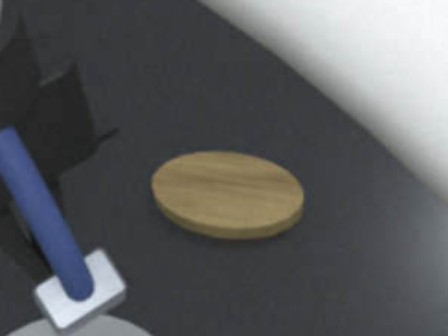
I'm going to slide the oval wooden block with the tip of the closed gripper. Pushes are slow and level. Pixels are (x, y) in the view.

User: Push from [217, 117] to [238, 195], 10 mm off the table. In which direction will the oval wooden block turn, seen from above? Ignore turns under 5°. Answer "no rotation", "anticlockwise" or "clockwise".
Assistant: clockwise
